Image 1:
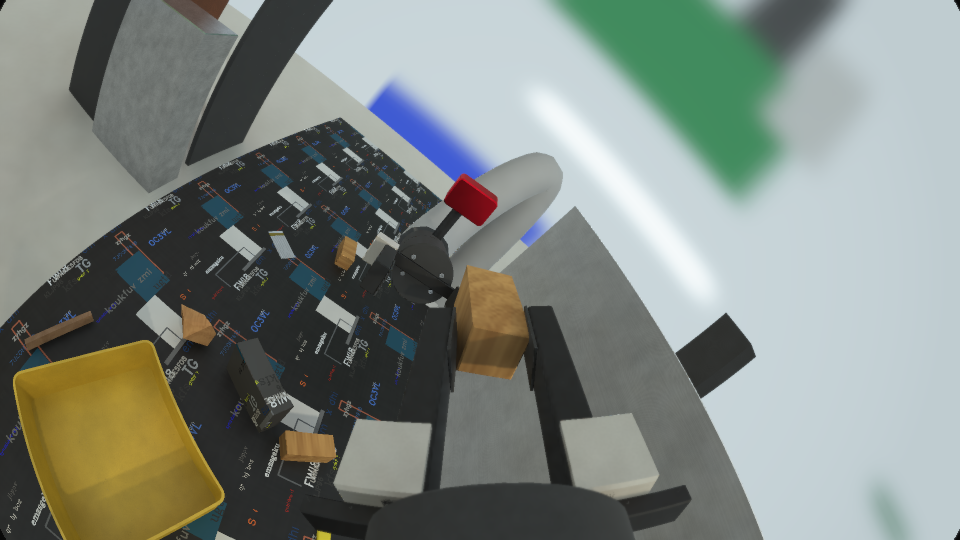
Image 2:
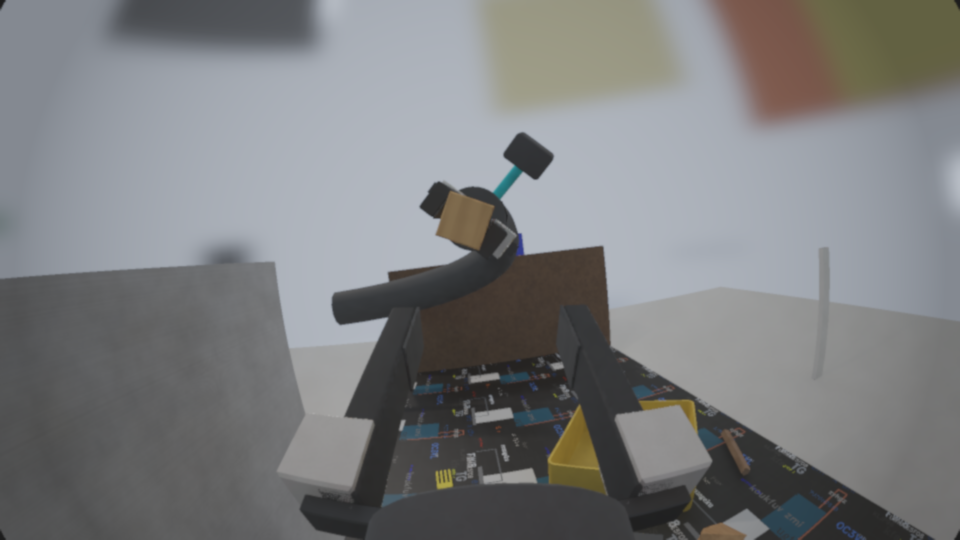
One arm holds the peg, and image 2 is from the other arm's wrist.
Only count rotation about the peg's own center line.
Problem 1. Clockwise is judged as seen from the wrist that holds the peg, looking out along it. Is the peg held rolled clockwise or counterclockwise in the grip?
clockwise
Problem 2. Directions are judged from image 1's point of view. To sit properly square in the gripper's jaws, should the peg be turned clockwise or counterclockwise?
counterclockwise
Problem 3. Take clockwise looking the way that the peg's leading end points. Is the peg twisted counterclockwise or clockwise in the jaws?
clockwise
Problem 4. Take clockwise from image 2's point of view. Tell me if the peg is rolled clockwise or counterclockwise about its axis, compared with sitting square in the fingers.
counterclockwise
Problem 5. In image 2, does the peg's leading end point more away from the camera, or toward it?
toward
